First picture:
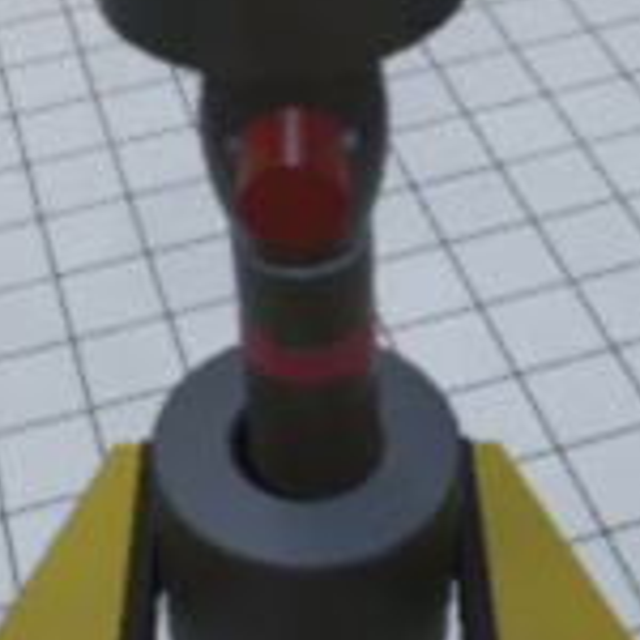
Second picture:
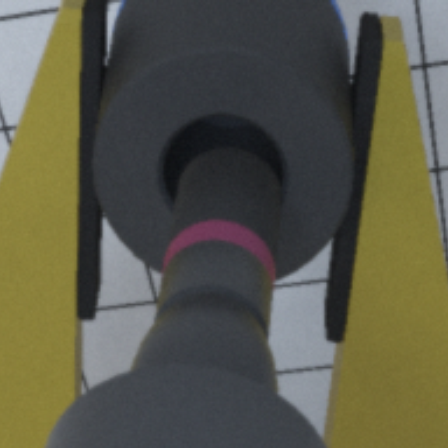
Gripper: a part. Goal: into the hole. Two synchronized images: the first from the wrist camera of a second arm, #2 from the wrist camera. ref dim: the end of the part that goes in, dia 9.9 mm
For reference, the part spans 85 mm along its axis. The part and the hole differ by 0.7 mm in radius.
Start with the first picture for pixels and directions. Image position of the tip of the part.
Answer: [316, 452]

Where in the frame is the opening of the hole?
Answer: [306, 439]

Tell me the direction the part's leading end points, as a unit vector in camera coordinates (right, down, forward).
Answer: [0.05, 0.77, 0.64]

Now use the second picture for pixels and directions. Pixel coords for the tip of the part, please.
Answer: [229, 195]

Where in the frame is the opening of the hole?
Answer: [222, 177]

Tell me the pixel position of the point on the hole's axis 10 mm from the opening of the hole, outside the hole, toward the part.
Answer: [219, 234]

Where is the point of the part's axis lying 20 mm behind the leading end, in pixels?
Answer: [213, 314]

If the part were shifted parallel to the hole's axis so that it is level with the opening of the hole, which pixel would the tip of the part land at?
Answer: [230, 193]

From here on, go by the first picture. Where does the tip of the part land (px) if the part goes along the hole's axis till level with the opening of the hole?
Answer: [316, 454]

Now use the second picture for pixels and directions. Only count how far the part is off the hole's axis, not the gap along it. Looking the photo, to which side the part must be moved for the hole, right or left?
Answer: Left

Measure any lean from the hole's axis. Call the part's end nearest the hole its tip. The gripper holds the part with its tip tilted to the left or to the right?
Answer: The tip is tilted to the right.

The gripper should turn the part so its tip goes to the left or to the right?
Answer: So the tip goes to the left.

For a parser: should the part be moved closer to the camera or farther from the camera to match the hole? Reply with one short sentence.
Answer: It should be moved closer to the camera.

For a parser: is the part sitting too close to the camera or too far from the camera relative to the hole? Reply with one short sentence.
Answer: It is too far from the camera.
